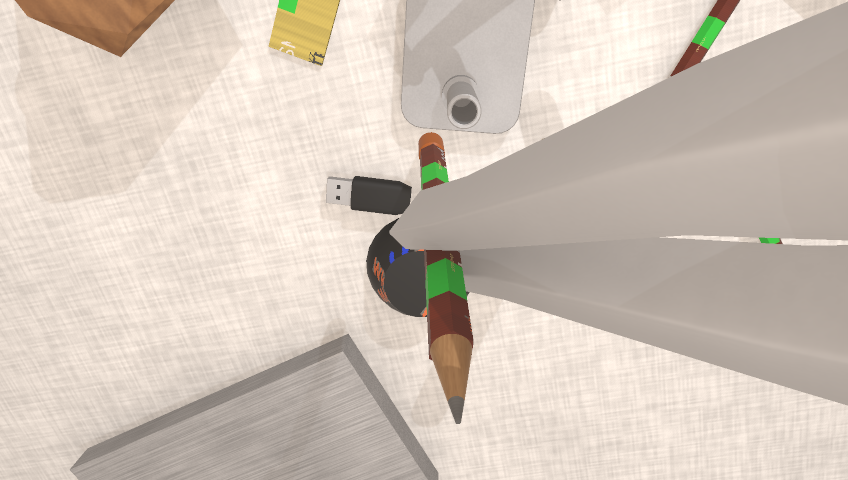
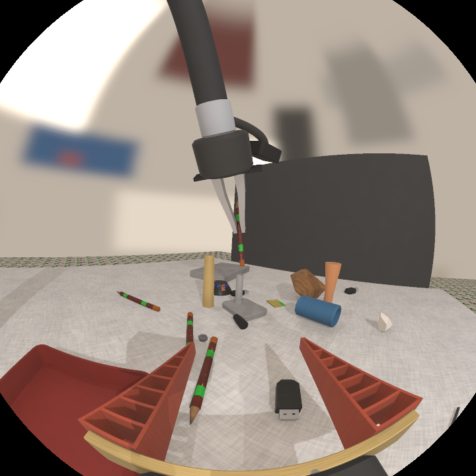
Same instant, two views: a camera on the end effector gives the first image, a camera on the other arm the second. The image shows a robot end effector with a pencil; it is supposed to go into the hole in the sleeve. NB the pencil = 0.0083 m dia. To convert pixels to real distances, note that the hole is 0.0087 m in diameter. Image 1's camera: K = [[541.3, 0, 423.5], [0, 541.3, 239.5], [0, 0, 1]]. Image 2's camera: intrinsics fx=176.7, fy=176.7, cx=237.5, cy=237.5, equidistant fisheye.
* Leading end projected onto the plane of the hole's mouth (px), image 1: (431, 136)
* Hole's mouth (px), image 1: (464, 111)
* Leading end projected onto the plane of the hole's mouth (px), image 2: (241, 273)
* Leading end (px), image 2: (242, 266)
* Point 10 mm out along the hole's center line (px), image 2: (240, 268)
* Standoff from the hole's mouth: 0.0120 m
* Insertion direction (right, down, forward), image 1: [0.04, -0.37, 0.93]
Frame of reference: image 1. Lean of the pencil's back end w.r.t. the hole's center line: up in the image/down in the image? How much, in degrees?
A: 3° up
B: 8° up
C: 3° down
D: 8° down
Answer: D
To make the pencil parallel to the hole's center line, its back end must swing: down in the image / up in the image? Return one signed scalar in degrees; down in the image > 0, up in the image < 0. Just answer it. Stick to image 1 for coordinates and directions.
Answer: -8
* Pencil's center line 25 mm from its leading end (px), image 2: (241, 251)
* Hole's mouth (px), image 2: (240, 274)
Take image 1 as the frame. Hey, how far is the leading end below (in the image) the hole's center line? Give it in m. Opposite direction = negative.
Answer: +0.0085
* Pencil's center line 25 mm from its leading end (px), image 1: (433, 172)
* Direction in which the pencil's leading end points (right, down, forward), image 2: [0.08, 1.00, -0.04]
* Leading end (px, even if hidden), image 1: (430, 143)
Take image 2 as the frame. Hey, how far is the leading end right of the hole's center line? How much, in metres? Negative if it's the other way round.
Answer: +0.0030
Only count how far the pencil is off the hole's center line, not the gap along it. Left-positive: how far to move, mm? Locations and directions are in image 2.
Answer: 3.0 mm
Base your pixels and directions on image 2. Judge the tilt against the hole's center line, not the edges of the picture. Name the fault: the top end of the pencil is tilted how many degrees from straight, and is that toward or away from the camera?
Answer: 4 degrees away from the camera
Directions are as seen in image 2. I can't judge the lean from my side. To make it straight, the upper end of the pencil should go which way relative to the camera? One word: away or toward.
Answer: toward
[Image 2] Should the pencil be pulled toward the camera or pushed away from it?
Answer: pulled
